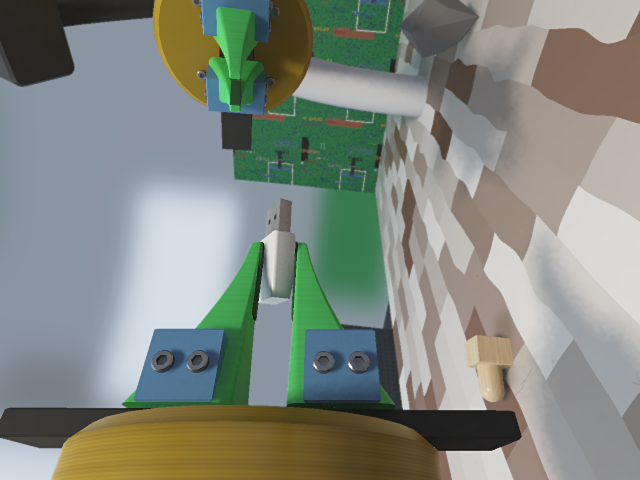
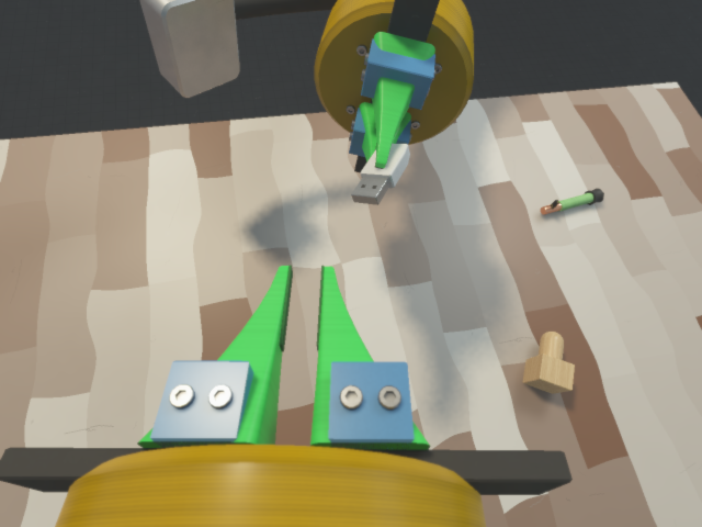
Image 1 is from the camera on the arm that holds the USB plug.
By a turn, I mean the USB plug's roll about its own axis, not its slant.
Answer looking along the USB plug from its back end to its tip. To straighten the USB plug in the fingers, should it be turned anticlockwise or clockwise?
Anticlockwise

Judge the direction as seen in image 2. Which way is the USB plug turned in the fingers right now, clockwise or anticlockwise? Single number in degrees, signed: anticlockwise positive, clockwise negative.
29.1

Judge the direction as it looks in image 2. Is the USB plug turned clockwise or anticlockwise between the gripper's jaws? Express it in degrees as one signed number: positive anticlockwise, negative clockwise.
29.1
